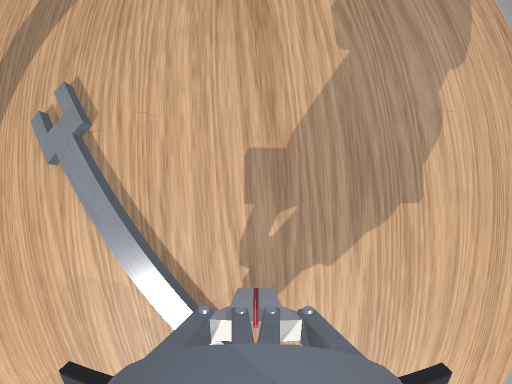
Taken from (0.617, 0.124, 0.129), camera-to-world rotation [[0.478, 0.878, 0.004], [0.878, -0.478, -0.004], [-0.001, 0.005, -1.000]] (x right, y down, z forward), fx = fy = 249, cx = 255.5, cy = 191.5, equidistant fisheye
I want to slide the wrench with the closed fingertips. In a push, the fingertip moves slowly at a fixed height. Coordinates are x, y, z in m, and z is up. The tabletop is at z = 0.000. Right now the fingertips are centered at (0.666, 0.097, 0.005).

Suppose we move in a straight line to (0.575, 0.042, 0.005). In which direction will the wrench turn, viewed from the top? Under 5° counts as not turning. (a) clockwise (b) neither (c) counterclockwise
b

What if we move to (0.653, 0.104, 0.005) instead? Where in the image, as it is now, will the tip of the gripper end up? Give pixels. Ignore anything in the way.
(256, 271)
